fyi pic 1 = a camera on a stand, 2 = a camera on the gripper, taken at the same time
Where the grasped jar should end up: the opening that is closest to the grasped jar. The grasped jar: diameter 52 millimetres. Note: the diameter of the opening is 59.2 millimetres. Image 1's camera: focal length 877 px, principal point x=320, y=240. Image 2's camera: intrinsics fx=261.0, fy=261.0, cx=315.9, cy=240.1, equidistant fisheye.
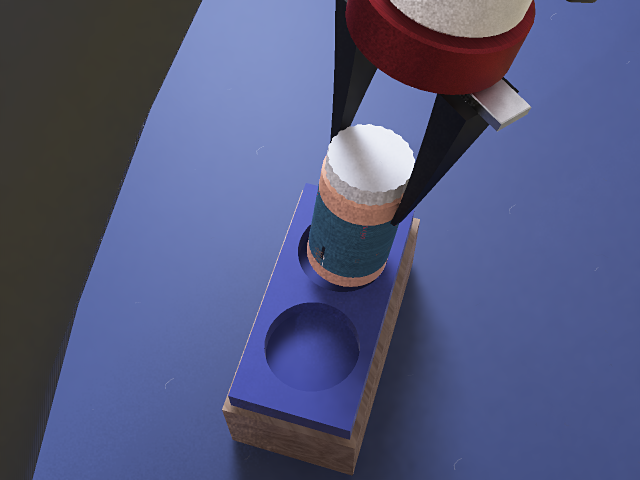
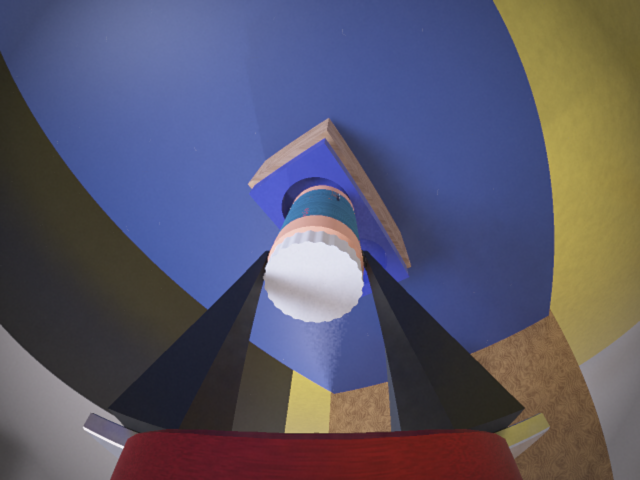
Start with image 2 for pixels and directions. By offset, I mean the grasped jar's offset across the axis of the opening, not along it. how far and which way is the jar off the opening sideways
6 mm right
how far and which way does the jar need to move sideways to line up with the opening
6 mm left
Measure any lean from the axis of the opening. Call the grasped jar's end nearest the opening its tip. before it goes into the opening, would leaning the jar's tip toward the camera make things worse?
no
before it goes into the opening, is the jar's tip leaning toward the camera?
no
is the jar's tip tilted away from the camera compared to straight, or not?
yes
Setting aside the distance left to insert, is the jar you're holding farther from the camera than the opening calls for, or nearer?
Farther
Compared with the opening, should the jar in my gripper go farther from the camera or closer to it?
It should go closer to the camera.
